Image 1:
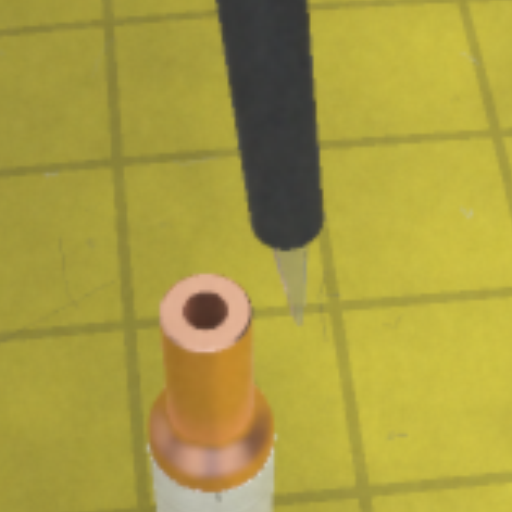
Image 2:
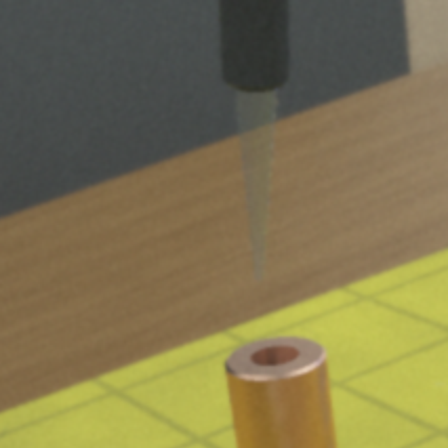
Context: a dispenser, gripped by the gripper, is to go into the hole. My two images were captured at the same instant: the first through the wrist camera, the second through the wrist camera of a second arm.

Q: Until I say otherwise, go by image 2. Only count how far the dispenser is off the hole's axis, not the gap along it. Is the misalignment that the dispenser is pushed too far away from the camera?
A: Yes
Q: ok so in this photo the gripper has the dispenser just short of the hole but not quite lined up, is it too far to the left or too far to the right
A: too far to the left
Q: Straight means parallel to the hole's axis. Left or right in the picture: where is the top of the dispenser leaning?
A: Right
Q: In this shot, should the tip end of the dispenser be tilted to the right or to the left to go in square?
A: It should be tilted to the right.
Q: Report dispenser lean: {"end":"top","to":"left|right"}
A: {"end":"top","to":"right"}
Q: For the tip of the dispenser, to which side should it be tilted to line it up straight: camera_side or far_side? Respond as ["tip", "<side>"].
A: ["tip", "camera_side"]
